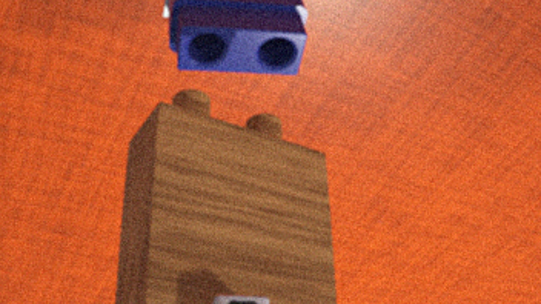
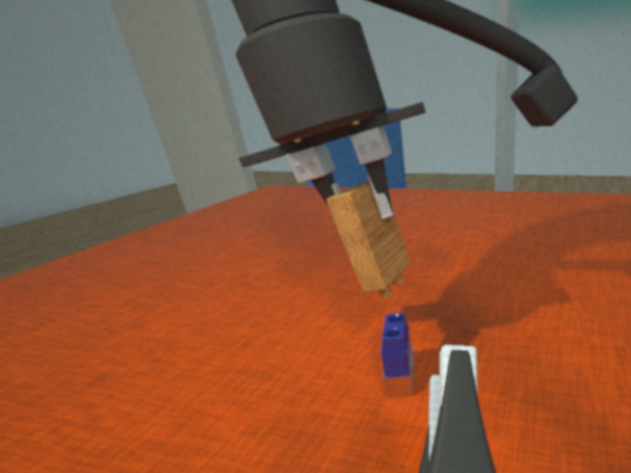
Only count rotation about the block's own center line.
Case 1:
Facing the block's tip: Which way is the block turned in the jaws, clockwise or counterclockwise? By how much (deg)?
21° counterclockwise
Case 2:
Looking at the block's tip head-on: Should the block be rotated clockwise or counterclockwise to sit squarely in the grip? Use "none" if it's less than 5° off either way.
clockwise
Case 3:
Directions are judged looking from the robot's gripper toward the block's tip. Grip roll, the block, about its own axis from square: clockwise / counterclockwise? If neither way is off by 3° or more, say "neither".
clockwise
